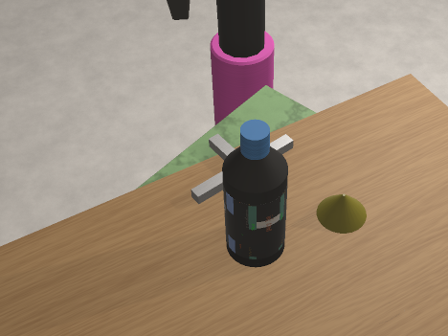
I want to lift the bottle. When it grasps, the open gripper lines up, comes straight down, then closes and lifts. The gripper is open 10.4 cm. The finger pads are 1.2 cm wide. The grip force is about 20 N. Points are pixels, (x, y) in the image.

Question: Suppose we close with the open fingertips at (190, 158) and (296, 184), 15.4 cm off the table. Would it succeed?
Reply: No.
